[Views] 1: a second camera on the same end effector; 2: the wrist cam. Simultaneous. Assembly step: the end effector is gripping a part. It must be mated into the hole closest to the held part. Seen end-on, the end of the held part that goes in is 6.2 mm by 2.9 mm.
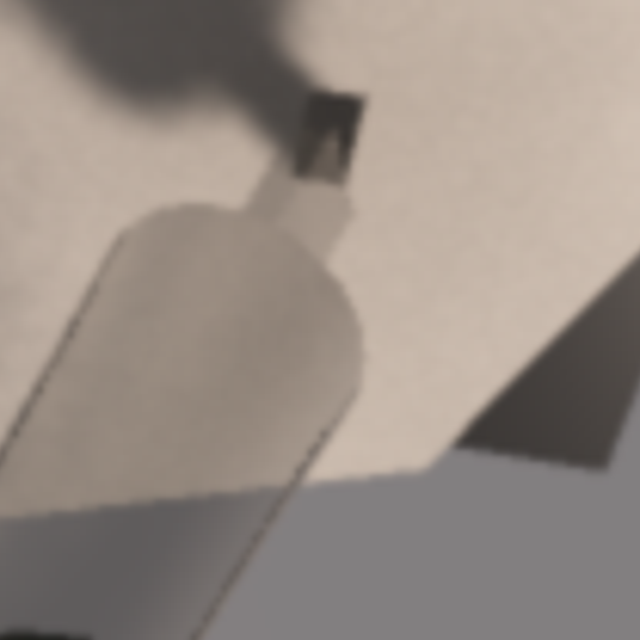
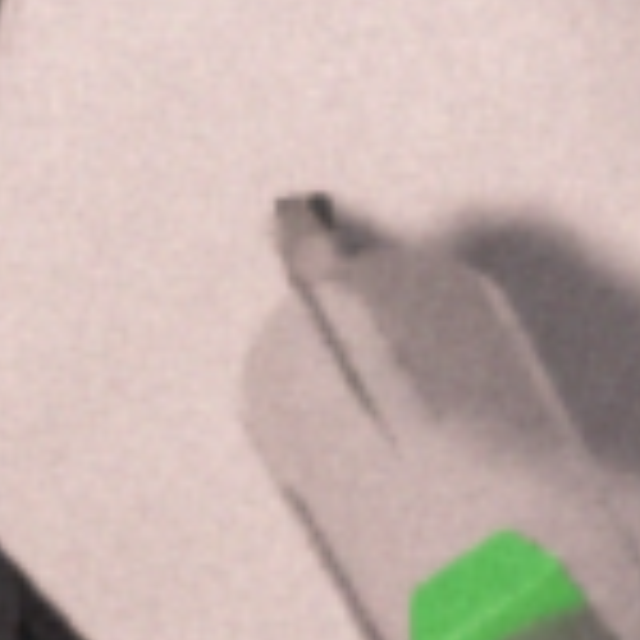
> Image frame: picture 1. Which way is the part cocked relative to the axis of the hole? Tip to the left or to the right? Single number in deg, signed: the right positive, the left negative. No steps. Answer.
14
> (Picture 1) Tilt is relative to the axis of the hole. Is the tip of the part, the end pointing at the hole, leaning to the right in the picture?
Yes
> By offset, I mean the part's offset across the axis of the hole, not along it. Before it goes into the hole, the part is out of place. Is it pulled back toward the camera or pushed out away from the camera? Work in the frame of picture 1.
Pushed out
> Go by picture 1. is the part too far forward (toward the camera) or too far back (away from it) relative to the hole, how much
too far back, 1 mm
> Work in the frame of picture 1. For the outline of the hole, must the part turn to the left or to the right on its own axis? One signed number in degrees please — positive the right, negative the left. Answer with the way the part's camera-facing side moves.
23
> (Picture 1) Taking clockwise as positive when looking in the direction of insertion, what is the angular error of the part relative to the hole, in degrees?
-23°
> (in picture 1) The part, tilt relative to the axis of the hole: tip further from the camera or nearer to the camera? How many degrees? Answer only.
nearer, 1°
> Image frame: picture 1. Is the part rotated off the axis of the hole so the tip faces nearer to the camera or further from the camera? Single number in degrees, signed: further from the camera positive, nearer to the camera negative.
-1
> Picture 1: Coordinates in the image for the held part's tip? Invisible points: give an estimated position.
(322, 172)
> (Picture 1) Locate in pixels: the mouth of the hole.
(328, 137)
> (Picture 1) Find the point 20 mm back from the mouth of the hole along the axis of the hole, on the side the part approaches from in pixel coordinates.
(295, 350)
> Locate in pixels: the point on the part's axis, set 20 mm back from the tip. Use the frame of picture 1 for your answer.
(200, 376)
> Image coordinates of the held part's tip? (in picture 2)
(306, 242)
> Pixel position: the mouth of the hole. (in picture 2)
(308, 240)
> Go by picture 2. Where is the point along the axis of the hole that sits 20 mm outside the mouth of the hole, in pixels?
(321, 450)
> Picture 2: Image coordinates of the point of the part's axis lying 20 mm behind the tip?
(407, 424)
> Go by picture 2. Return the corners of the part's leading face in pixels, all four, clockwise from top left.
(261, 221), (301, 194), (351, 262), (311, 289)
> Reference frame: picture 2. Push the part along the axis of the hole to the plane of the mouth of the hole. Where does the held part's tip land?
(305, 224)
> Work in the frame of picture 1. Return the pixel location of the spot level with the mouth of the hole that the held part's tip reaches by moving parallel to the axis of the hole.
(325, 153)
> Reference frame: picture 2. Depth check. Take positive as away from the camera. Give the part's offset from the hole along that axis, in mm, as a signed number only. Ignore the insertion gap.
-1
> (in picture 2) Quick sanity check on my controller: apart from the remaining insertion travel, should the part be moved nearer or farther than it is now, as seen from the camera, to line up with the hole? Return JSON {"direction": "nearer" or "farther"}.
{"direction": "farther"}
